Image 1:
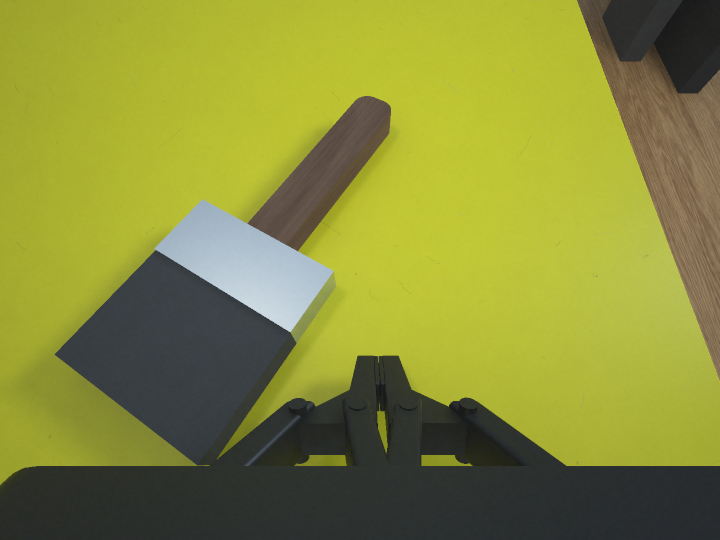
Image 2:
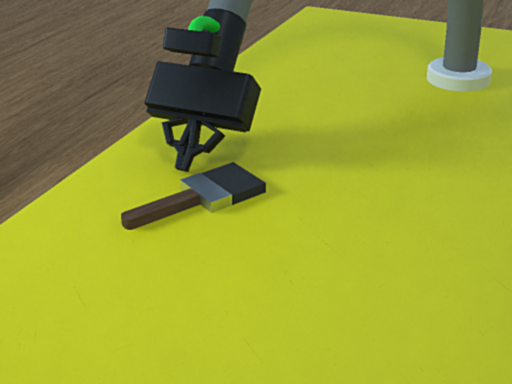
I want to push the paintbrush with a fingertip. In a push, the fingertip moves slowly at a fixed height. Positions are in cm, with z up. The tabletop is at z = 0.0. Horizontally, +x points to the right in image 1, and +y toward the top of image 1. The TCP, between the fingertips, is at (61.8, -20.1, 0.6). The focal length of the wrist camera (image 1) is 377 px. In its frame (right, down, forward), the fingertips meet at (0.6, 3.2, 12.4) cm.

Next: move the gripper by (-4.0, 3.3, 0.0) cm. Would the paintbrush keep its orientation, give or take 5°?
Yes.

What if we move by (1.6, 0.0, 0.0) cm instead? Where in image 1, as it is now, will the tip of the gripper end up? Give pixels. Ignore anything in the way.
(425, 368)

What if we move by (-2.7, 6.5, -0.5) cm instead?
(310, 213)
